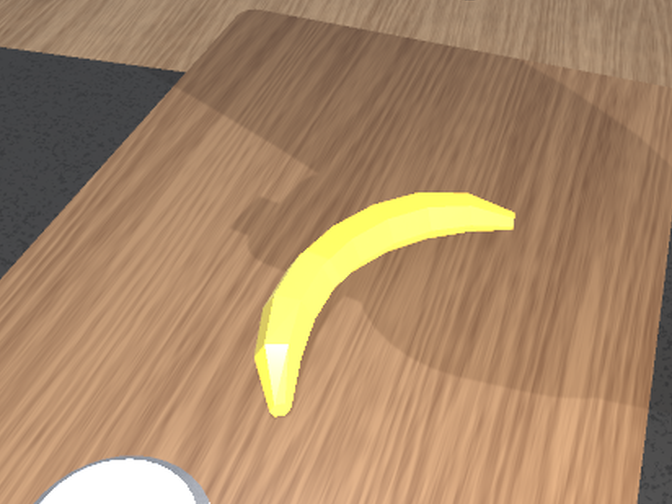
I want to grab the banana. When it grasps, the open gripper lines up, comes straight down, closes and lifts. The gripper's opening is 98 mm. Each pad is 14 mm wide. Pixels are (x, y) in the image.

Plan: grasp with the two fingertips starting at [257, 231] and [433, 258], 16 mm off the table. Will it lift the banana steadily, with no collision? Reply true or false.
false
